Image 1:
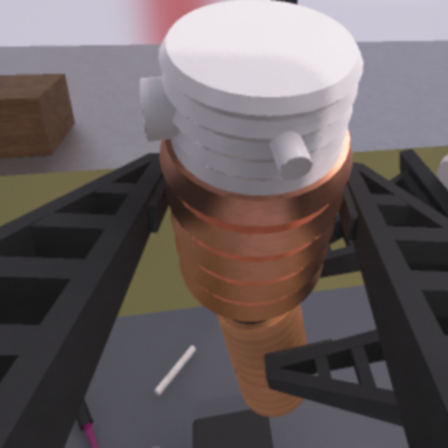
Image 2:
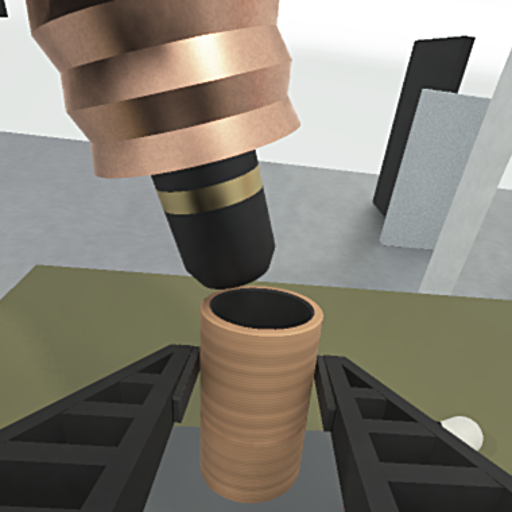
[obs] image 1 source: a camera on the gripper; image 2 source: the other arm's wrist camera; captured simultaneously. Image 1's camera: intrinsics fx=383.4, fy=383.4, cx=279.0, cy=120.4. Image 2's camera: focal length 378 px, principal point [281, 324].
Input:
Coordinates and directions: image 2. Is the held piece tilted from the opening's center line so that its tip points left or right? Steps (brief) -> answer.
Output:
Tip at [234, 270]
30 mm back along its center line: [180, 82]
If it were straight, that would be at [242, 81]
The difference has a component of 58.4 px left
At about 6.95 px/mm, that's 58.4 / 6.95 = 8.4 mm
Its back end leans asin(8.4 / 30) = 16° that way, so its tip points right
=> right

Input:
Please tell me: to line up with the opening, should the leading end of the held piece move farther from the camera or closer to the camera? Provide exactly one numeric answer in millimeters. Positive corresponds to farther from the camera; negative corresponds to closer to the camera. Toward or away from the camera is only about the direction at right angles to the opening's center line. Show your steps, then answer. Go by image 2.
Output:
Image 2: tip at [234, 270], opening at [262, 306]
Image 1: tip at [250, 292], opening at [255, 290]
Let g be the gap along the axis, d the offset away from image 2's camera, and s the offset to the right in image 2
s ≈ -5.7 mm
In image 2 it looks 6.2 mm out along the axis: 0.92 g + 0.39 d + 0.02 s = 6.2
In image 1 it looks -1.4 mm across the axis (right is positive): -1.0 d + 0.09 s = -1.4
Solving: g = 6.5 mm, d = 0.9 mm
=> -0.9

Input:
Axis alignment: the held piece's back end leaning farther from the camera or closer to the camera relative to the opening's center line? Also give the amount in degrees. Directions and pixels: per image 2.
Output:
10° closer

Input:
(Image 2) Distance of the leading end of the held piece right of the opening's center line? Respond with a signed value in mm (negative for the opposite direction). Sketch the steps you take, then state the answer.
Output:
Tip at [234, 270], opening at [262, 306]
Gap along the axis ≈ 6.5 mm
Pushed straight in, it lands at [233, 302]
Its miss has a component of 29.5 px left
Scale that way ≈ 5.21 px/mm
Offset = 29.5 / 5.21 = 5.7 mm
=> -5.7
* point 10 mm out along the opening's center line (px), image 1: [249, 265]
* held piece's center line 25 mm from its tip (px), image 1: [252, 238]
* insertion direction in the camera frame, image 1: [0.14, 0.89, 0.44]
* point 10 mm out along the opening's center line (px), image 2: [266, 255]
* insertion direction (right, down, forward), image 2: [-0.09, 0.90, 0.42]
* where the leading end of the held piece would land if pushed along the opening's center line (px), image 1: [254, 309]

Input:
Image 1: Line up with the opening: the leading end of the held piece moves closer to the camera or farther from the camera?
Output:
farther

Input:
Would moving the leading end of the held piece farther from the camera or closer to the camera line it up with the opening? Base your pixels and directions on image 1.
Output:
farther

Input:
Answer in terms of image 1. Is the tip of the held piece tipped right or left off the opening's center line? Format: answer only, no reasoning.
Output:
left

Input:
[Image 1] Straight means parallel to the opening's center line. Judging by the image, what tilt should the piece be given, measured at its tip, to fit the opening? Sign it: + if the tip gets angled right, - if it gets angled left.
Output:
8°
